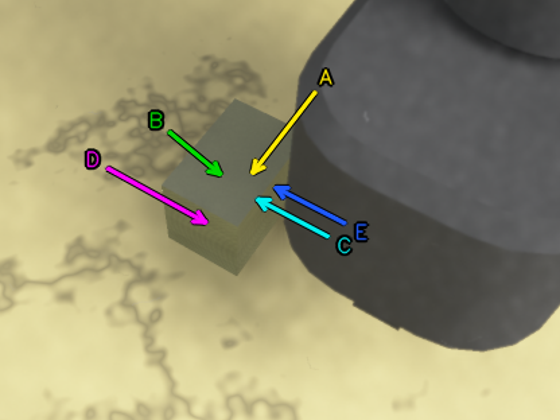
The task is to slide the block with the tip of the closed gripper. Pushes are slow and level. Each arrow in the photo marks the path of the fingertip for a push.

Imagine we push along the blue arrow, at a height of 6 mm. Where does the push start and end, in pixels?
From (344, 223) to (276, 187)

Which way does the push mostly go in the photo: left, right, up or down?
left

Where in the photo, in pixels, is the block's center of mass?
(235, 187)

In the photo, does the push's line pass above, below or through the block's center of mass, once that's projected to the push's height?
Above it

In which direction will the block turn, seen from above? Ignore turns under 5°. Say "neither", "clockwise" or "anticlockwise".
anticlockwise
